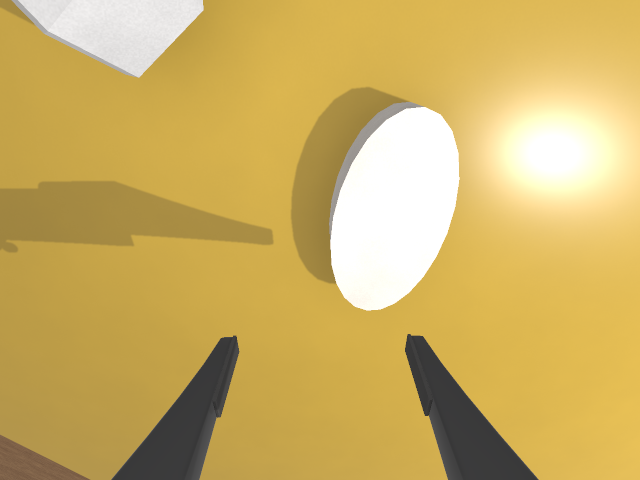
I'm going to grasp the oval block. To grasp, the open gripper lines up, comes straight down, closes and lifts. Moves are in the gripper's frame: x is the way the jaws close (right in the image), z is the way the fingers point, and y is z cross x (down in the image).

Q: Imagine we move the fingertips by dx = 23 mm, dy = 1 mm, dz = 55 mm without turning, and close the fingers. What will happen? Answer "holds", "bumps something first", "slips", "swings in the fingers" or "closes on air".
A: holds
